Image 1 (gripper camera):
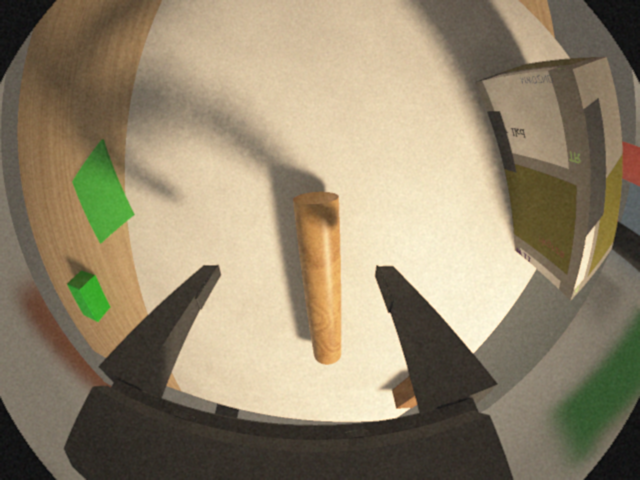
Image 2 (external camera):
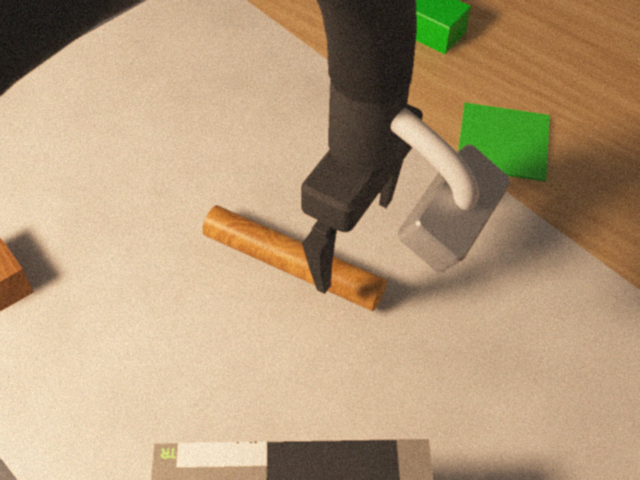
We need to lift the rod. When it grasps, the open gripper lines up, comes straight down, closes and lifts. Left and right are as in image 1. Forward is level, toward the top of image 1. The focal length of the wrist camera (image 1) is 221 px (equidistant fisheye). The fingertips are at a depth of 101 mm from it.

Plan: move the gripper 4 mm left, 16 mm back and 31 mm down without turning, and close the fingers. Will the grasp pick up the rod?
Yes
